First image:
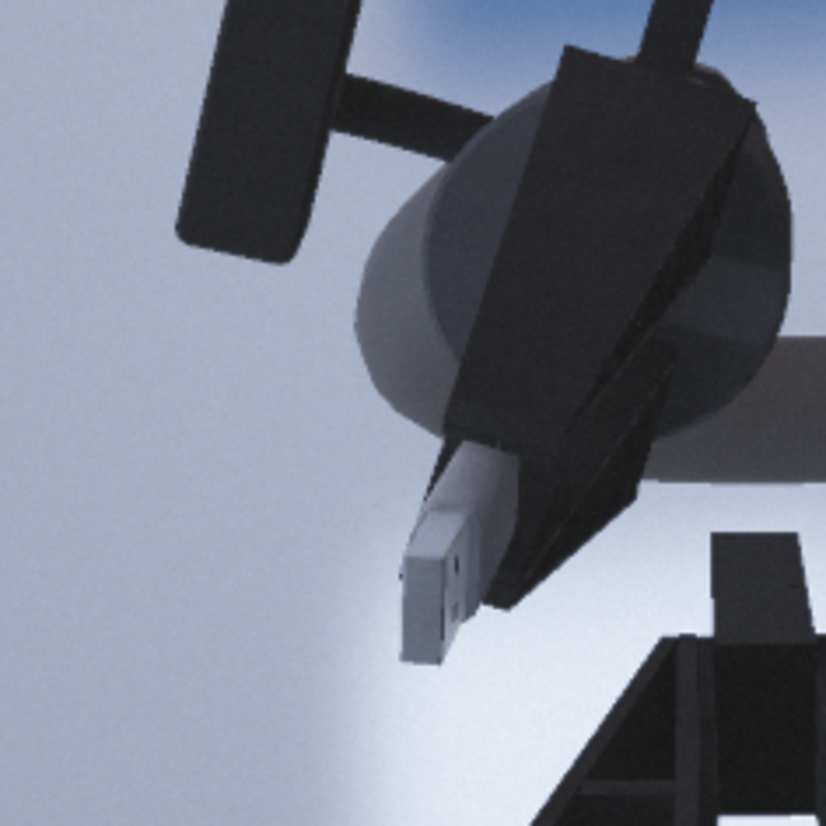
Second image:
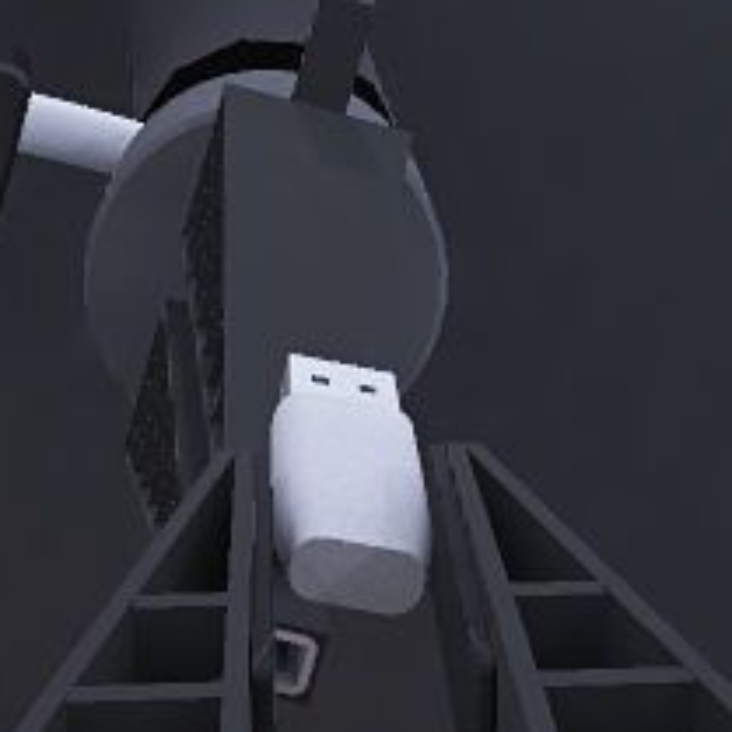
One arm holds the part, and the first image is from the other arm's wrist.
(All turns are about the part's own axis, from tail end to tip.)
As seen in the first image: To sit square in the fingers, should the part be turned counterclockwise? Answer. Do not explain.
no
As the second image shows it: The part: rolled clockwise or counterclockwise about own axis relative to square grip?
clockwise
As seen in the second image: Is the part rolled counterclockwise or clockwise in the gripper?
clockwise
